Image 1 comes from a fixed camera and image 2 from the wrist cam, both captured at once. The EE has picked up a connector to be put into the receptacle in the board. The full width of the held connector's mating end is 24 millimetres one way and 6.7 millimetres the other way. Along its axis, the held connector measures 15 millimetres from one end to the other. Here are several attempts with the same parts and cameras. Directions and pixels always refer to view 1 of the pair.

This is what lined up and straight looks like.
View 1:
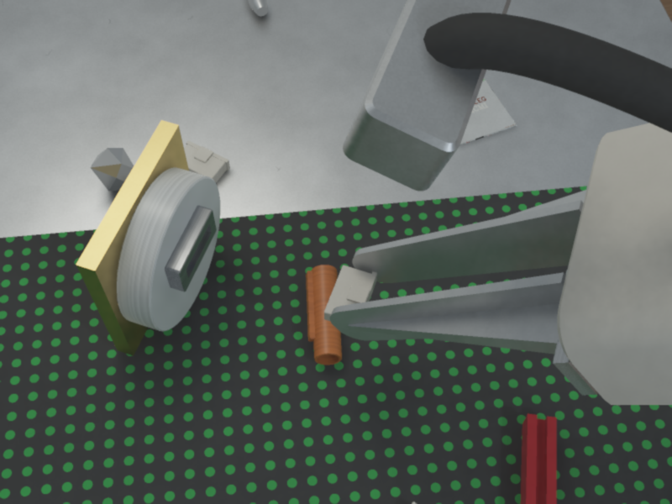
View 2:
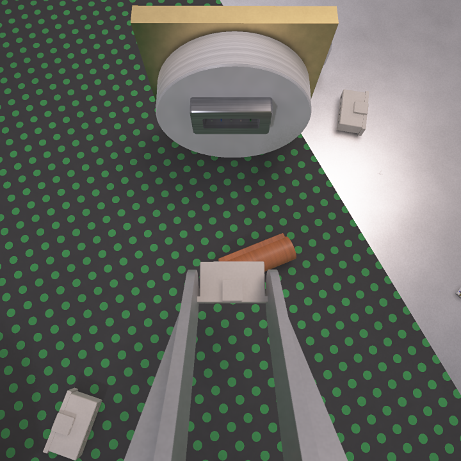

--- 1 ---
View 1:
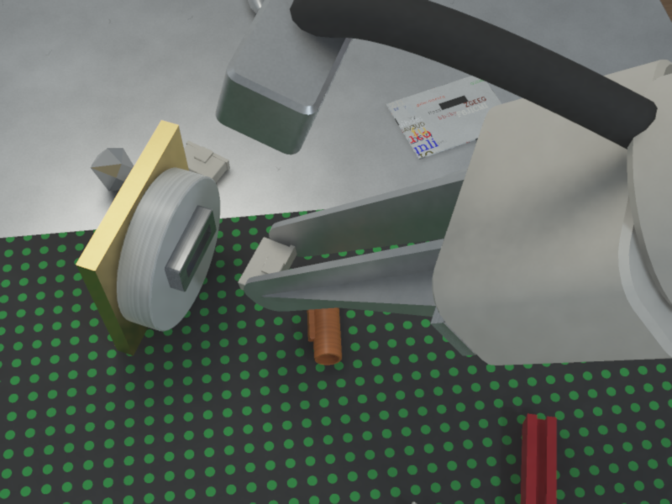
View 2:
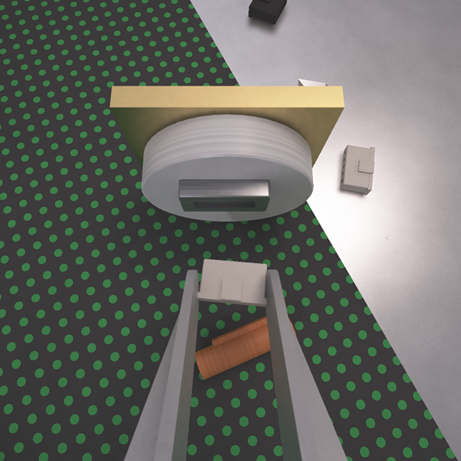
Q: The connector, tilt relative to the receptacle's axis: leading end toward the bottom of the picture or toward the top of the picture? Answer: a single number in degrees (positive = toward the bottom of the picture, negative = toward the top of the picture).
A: -4

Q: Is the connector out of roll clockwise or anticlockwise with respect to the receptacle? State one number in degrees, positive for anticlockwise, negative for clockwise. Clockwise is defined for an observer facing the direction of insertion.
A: +5

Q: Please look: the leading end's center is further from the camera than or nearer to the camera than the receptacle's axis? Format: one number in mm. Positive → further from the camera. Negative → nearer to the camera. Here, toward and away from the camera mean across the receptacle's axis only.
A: +5.7

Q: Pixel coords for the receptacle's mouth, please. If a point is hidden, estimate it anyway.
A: (199, 250)

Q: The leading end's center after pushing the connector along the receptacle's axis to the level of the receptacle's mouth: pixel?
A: (204, 248)
